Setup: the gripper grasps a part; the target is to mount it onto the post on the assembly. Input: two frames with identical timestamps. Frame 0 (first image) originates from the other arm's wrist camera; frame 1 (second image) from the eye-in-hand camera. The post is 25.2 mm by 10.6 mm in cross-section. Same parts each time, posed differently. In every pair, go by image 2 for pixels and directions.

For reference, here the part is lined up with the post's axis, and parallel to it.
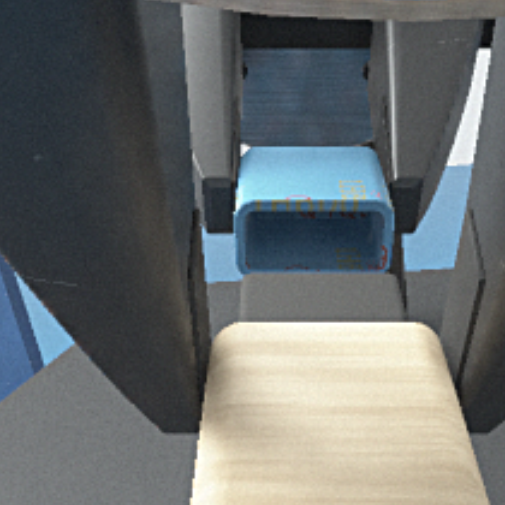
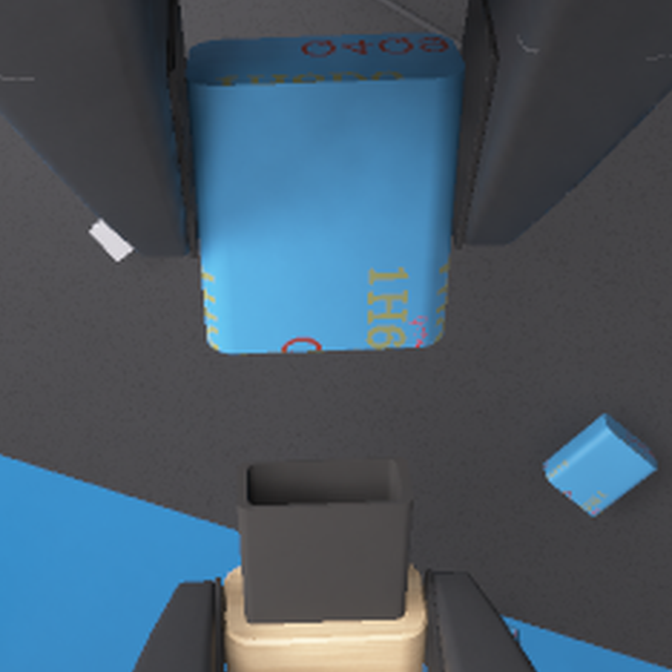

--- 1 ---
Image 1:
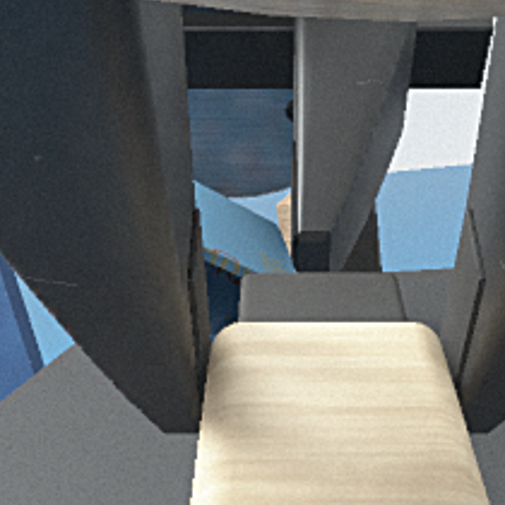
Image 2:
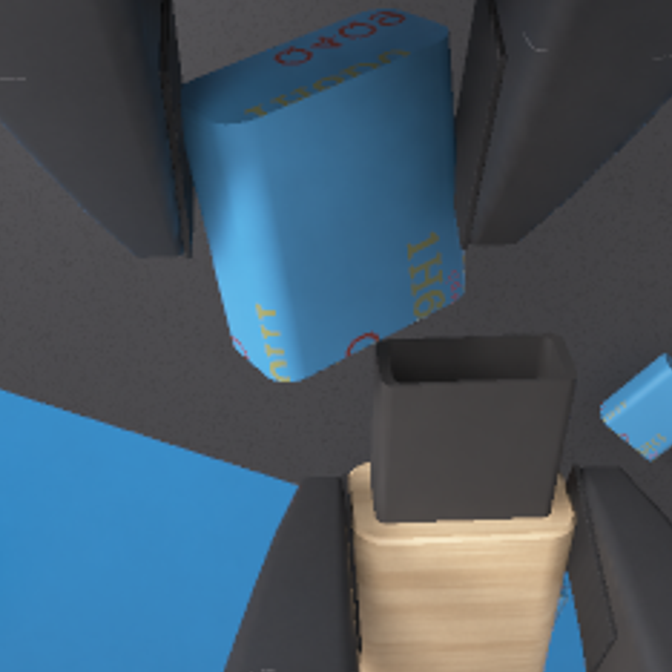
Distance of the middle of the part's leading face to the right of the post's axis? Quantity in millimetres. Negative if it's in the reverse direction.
-16.4
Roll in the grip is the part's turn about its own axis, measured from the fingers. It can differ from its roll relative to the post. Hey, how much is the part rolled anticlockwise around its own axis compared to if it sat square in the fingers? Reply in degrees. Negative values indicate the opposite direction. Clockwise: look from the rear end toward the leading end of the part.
30
